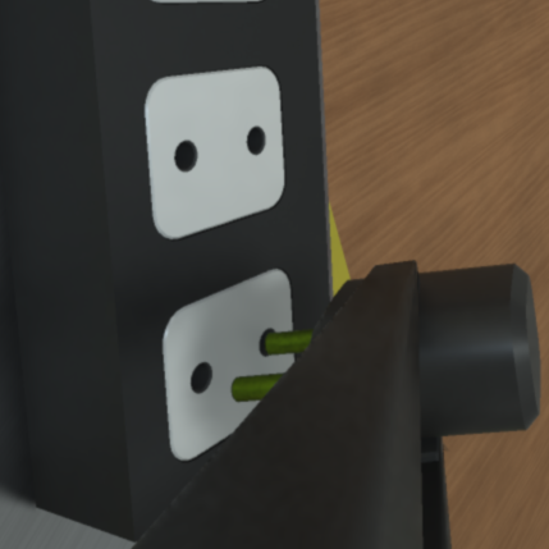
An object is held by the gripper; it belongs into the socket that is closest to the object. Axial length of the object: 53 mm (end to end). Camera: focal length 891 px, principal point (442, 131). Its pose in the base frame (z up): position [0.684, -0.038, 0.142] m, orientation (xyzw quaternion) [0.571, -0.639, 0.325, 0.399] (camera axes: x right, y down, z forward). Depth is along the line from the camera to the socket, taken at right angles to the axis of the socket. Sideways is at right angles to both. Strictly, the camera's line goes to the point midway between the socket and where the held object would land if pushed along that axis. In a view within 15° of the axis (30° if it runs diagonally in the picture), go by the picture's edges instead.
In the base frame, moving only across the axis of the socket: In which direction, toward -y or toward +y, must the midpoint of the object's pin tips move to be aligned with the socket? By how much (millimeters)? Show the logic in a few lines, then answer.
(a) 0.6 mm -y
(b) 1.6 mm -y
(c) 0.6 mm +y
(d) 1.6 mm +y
Move toward the bottom of the picture ≈ -0.6 mm, along [-0.88, 0.47, 0.00]
Move away from the viewer ≈ 1.5 mm, along [-0.47, -0.88, 0.00]
y: -0.6 × 0.47 + 1.5 × -0.88 = -1.6 mm
Answer: b
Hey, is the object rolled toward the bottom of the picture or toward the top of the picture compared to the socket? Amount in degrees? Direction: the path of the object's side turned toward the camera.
Down, 4°
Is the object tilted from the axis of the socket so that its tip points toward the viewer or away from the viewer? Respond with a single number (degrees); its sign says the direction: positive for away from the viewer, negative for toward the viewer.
-16
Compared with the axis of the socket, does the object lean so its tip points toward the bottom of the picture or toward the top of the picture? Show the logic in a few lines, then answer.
Tip at (252, 365)
50 mm back along its center line: (516, 342)
If it were straight, that would be at (493, 416)
The difference has a component of 79.8 px toward the top of the picture
At about 6.03 px/mm, that's 79.8 / 6.03 = 13.2 mm
Its rear end leans asin(13.2 / 50) = 15° that way, so its tip points toward the bottom of the picture
Answer: Down
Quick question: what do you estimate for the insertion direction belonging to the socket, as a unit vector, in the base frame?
[0.00, 0.00, -1.00]
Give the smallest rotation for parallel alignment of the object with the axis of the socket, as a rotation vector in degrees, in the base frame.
[-21, -6, 0]
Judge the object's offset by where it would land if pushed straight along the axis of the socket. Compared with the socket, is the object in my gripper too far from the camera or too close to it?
It's too close to the camera.
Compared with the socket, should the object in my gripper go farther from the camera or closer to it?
It should go farther from the camera.
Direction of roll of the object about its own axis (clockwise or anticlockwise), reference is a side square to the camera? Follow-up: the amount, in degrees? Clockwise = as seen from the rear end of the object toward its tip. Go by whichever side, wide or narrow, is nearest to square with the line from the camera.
Anticlockwise, 24°
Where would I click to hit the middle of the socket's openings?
(236, 359)
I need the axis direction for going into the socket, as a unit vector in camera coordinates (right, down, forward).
[-0.88, -0.04, 0.47]
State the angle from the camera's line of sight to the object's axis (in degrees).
69°
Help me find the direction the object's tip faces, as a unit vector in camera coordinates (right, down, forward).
[-0.98, 0.12, 0.14]
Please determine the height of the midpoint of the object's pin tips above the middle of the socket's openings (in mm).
5.2 mm
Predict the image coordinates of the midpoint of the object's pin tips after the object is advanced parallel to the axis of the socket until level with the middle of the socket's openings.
(230, 361)
